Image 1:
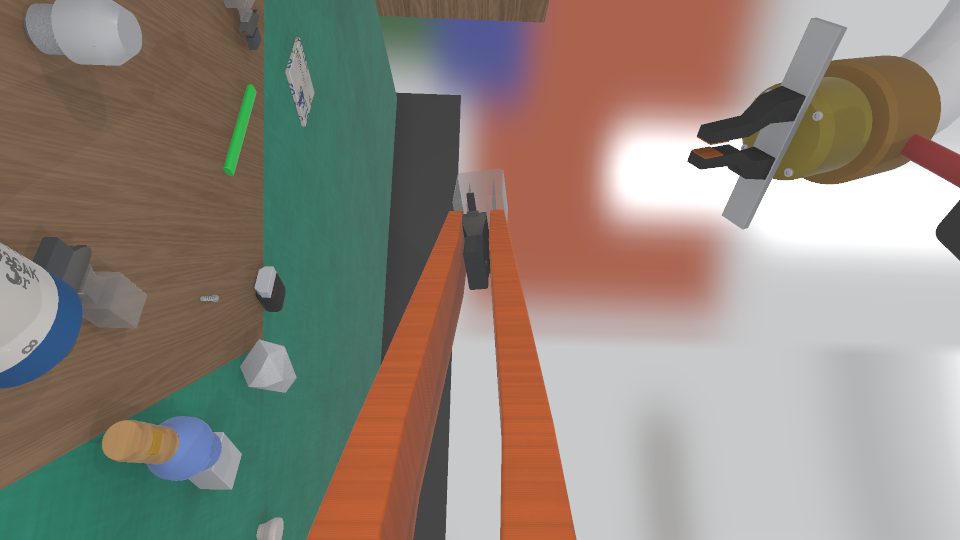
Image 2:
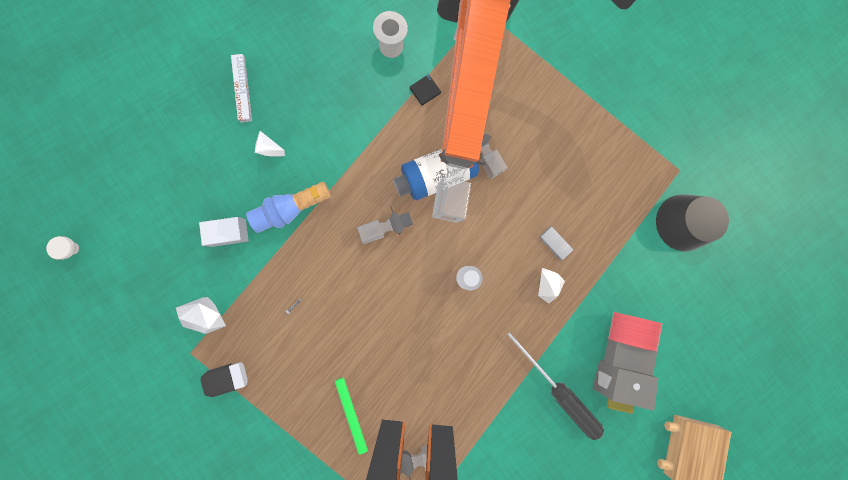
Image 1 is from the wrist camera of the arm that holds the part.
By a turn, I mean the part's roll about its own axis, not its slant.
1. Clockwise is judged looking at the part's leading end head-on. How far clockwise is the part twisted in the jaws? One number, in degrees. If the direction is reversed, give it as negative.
5

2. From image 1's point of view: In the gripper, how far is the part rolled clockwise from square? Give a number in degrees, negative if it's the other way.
-5

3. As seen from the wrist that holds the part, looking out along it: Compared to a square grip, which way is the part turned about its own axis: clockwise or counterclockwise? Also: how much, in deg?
Counterclockwise, 5°
